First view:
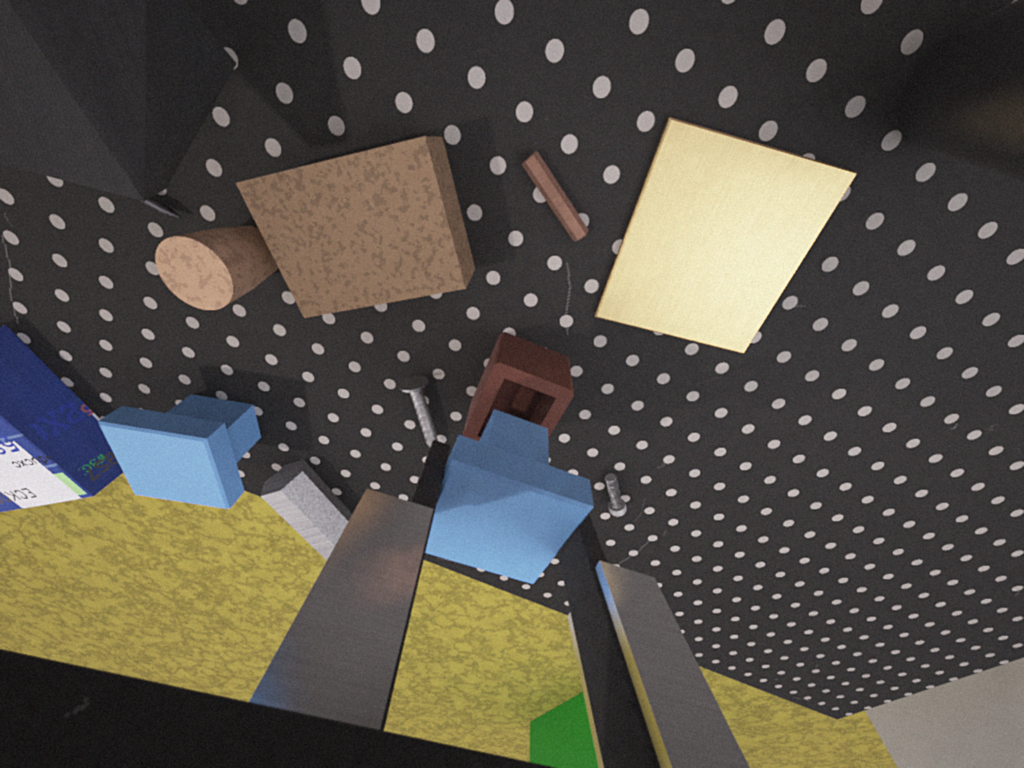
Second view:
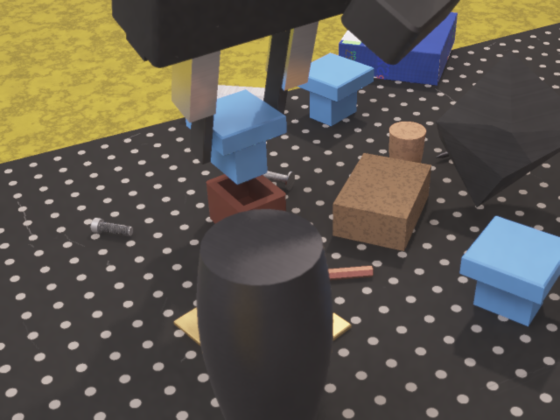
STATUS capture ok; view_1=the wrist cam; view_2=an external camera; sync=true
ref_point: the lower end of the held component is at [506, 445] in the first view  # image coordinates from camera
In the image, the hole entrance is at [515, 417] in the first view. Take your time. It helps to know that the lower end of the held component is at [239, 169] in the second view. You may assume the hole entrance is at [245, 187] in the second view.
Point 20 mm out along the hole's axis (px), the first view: [512, 451]
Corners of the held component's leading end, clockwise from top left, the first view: [496, 410], [543, 427], [515, 476], [471, 462]
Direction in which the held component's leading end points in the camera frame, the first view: [0.06, -0.53, 0.85]
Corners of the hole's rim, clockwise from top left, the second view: [217, 182], [246, 171], [274, 193], [243, 205]
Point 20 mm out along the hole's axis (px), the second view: [243, 160]
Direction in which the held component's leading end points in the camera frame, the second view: [0.03, 0.81, 0.58]
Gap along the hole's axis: 10.0 mm
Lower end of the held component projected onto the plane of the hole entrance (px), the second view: [240, 182]
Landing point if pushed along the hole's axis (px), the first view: [508, 429]
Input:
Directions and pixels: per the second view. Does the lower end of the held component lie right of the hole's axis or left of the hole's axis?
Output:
Left
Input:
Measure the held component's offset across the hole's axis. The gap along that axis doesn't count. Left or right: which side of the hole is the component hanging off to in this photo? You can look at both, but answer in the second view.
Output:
left
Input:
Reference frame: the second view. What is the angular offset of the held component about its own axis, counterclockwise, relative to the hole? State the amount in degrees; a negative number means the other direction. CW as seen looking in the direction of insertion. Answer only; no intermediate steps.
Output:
0
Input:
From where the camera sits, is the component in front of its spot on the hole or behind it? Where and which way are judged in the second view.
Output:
behind
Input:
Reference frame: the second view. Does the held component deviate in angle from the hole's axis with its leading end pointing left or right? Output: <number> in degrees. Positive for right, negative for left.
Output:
0
